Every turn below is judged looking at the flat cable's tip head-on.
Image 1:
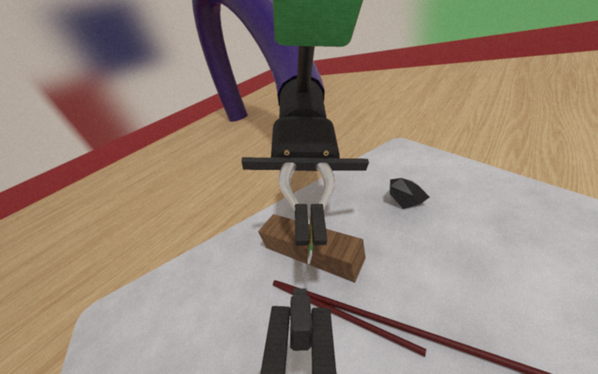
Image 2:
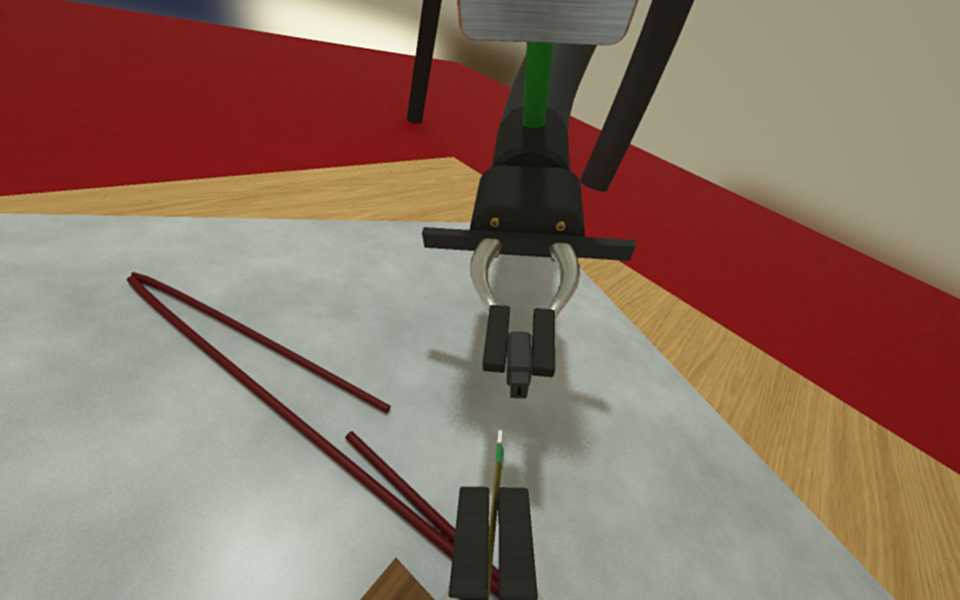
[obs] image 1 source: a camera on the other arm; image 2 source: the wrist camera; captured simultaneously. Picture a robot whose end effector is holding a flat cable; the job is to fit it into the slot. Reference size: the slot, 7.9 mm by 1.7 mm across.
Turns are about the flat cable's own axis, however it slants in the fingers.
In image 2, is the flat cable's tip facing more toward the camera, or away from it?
Away
